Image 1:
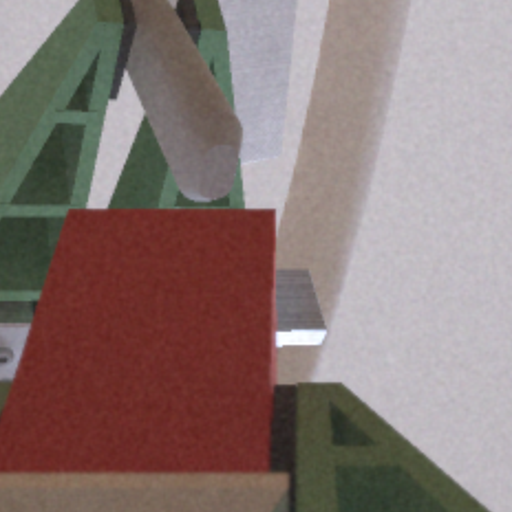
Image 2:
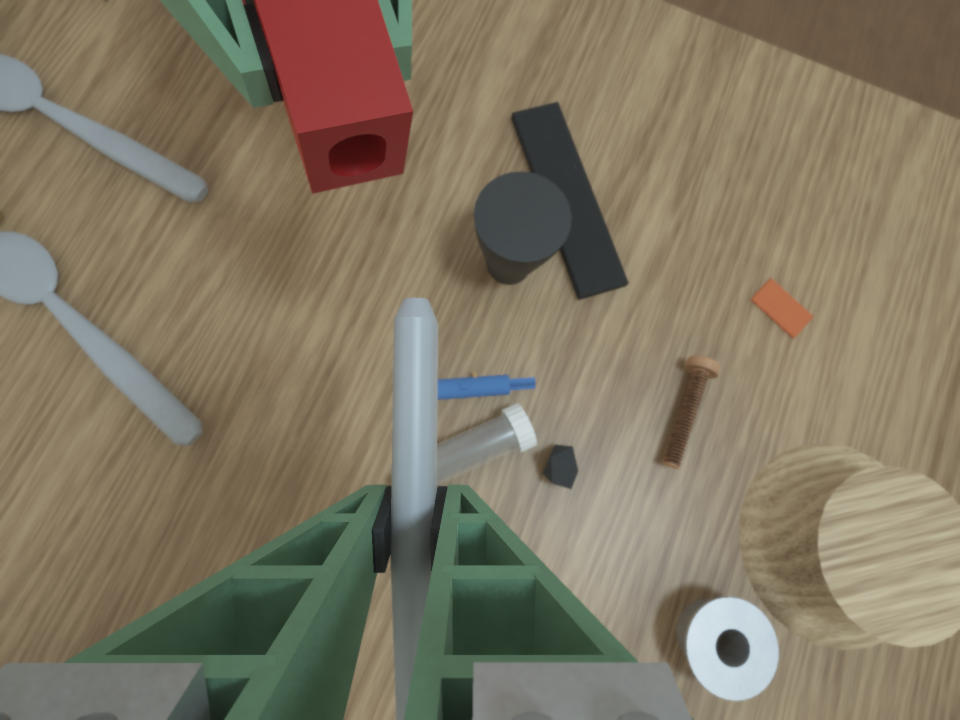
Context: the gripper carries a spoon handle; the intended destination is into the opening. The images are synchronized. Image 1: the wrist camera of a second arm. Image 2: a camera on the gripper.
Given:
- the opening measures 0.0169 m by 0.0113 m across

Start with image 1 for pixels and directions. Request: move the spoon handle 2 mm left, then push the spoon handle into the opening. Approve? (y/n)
No. Swing the spoon handle's tail end 18.0 degrees right, pivoting on its leading end. Twist it 12.1 degrees clockwise, as seen from its tail end. Then make that move, and slide it straight in.
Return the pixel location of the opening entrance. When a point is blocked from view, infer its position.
[177, 314]
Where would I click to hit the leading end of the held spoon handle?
[218, 172]
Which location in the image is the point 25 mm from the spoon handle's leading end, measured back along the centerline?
[174, 86]
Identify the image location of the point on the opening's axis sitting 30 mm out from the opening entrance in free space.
[199, 169]
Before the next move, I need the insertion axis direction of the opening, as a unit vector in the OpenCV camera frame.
[0.00, 0.44, -0.90]
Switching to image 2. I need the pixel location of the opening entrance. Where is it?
[357, 156]
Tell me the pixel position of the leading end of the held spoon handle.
[416, 301]
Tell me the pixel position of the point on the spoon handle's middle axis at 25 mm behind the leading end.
[415, 431]
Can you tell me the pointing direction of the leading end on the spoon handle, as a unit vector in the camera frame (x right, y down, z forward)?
[0.00, -1.00, 0.07]
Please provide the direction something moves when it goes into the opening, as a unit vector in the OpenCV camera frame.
[-0.30, -0.95, 0.02]
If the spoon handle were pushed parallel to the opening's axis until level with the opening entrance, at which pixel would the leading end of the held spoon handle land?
[369, 152]
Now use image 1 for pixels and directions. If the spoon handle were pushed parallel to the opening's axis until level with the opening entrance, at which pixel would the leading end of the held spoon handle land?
[200, 321]
